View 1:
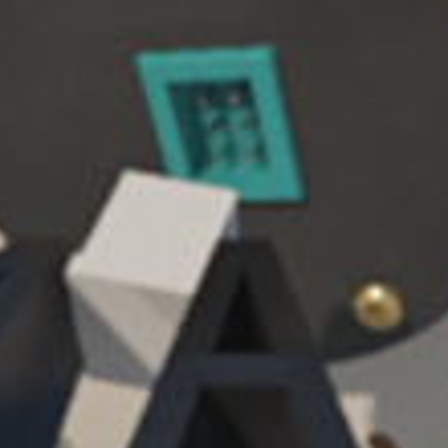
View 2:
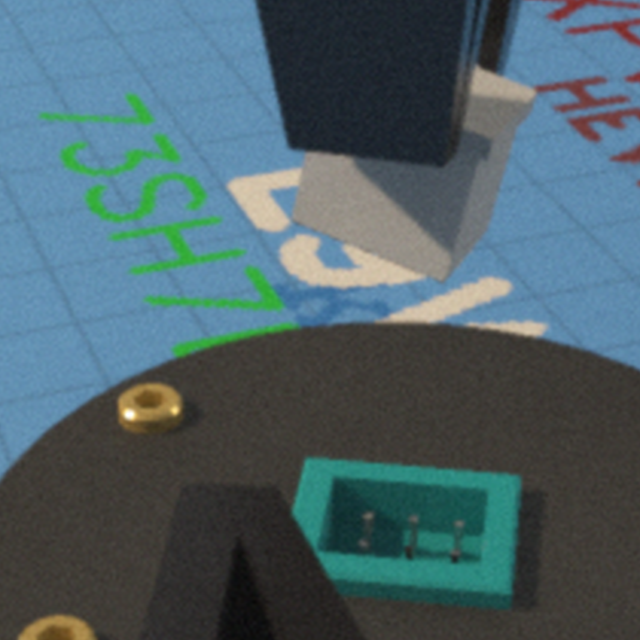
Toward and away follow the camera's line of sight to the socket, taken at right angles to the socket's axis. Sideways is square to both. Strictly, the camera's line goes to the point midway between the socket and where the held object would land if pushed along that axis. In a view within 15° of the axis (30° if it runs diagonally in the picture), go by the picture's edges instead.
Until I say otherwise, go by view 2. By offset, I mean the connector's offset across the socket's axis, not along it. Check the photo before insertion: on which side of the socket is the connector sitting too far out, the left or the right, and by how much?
The left, 2 mm
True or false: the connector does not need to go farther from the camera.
True
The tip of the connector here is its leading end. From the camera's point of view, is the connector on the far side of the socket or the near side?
The far side
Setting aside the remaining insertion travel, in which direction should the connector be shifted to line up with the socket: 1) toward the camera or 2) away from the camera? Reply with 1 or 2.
1
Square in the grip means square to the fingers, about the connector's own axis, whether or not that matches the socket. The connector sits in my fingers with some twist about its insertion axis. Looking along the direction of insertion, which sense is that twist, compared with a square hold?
Clockwise
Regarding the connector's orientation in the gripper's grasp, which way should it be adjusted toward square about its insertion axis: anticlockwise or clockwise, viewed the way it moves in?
Anticlockwise
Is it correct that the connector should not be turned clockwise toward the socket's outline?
Yes
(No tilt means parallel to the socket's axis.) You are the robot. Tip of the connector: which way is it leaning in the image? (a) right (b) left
b
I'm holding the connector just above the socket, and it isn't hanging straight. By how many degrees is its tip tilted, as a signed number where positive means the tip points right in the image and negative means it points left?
-11.1°
